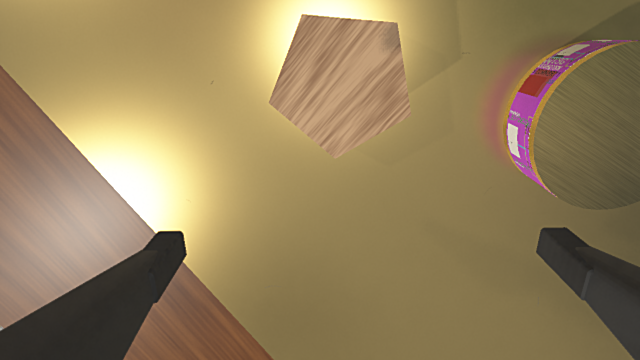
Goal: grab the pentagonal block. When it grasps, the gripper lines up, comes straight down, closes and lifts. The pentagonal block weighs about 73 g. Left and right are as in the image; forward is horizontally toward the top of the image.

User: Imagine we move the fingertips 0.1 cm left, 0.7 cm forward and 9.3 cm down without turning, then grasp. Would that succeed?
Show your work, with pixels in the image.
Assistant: Open fingertips: (243, 138) and (441, 136)
Their height above the table: 3.2 cm
Way in: clear.
The fingers overlap it by 0.7 cm from their tips.
They meet a corner or a slope.
That's too steep for friction to hold.
Answer: No.

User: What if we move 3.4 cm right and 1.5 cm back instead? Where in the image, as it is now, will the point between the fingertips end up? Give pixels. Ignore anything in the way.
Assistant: (473, 285)

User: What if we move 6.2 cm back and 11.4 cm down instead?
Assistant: (340, 236)

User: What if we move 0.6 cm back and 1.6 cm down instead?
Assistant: (355, 233)

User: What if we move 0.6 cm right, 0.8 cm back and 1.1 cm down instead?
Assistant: (374, 246)

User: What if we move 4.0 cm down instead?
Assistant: (351, 188)
